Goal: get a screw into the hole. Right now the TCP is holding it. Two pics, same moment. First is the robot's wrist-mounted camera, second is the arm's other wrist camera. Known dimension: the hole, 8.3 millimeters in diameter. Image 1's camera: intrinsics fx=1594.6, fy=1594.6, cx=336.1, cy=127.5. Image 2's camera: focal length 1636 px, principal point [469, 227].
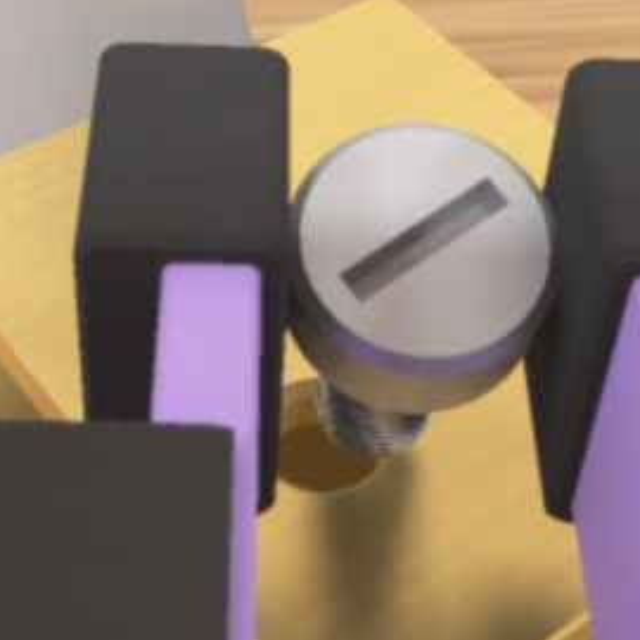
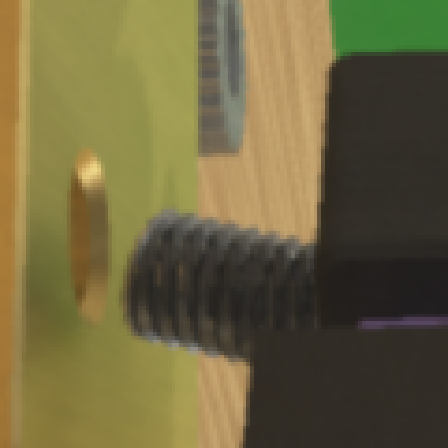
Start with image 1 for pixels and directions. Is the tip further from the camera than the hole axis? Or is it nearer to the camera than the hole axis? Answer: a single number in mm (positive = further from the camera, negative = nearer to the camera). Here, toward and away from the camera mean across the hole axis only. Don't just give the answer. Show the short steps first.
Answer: Image 1: tip at [372, 405], hole at [324, 434]
Image 2: tip at [152, 273], hole at [90, 237]
Let g be the gap along the axis, d the offset away from image 1's camera, and s the offset to the right in image 1
s ≈ 3.1 mm
In image 1 it looks 2.2 mm out along the axis: 0.61 g + 0.79 d - 0.02 s = 2.2
In image 2 it looks 3.4 mm out along the axis: 0.97 g + 0.18 d + 0.13 s = 3.4
Solving: g = 3.0 mm, d = 0.6 mm
Final answer: +0.6
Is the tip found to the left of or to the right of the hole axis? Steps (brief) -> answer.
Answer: Tip at [372, 405], hole at [324, 434]
Gap along the axis ≈ 3.0 mm
Pushed straight in, it lands at [368, 432]
Its miss has a component of 43.8 px to the right
Scale that way ≈ 14.22 px/mm
Offset = 43.8 / 14.22 = 3.1 mm
Final answer: right
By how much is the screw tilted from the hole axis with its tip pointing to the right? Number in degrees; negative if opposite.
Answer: -3
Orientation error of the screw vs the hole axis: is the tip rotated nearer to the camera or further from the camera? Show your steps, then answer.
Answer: If it were straight, the screw would be seen about 39° from end-on
It's seen about 20° from end-on
Its rear end leans 39 - 20 = 19° nearer to the camera, so its tip points further from the camera
Final answer: further
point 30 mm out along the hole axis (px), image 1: [354, 112]
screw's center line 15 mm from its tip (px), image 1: [397, 325]
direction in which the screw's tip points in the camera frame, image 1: [-0.08, 0.48, 0.87]
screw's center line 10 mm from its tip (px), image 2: [311, 310]
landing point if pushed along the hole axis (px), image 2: [100, 275]
